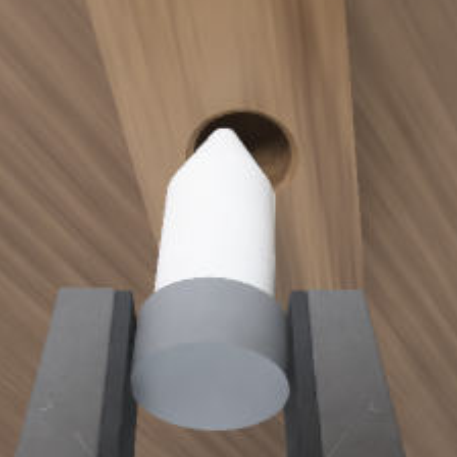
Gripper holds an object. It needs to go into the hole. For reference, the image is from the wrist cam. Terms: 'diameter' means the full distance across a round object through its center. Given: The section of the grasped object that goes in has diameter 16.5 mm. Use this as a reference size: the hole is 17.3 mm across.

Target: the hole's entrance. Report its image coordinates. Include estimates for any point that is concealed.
[242, 160]
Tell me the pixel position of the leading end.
[224, 138]
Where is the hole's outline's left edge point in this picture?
[192, 155]
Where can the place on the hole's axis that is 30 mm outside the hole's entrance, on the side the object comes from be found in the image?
[232, 271]
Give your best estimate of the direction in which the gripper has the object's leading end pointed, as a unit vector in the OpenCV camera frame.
[0.05, -0.75, 0.66]
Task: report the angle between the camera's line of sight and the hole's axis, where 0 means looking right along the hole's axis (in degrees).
32 degrees
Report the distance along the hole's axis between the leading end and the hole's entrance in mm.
2.8 mm
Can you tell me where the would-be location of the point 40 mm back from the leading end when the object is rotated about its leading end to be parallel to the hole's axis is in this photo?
[204, 300]
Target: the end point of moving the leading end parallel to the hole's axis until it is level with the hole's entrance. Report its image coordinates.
[225, 129]
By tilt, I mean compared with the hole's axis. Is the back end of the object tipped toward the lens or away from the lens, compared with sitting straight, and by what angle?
Away from the lens, 8°
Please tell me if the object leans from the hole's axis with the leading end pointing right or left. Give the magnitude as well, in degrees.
Left, 2 degrees
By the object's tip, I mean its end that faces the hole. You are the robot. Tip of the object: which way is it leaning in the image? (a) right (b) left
b
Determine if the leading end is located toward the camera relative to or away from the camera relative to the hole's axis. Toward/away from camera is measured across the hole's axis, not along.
Toward
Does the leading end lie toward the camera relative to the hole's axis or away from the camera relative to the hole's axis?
Toward
